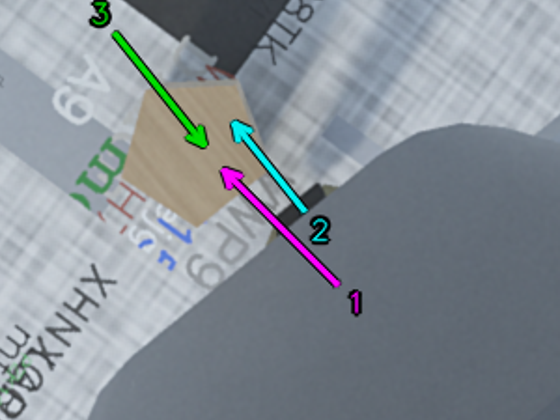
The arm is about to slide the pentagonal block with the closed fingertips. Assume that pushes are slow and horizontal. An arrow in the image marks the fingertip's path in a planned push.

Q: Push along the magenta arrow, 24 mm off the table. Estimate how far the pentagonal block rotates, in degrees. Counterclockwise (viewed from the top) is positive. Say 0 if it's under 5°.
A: 0
